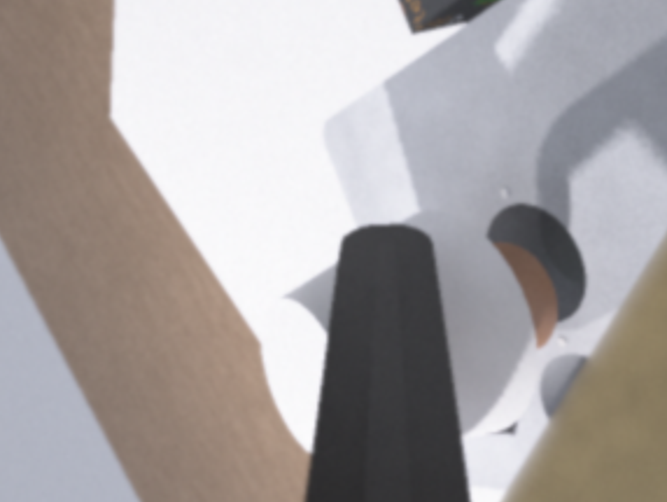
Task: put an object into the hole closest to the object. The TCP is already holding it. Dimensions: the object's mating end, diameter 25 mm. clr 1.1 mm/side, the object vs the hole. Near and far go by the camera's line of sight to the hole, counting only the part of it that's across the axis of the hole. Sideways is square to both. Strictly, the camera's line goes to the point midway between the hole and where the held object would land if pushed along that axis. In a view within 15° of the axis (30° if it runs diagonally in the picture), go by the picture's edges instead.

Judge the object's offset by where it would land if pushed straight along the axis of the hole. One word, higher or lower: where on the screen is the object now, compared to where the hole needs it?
lower
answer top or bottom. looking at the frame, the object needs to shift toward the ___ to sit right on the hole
top
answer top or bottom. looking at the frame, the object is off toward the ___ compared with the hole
bottom
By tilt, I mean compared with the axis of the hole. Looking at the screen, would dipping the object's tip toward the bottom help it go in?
No
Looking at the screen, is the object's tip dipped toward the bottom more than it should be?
Yes
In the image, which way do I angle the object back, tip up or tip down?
Tip up
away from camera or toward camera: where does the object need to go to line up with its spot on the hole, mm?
toward camera, 6.0 mm
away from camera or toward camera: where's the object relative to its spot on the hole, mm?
away from camera, 6.0 mm
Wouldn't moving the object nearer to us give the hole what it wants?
Yes
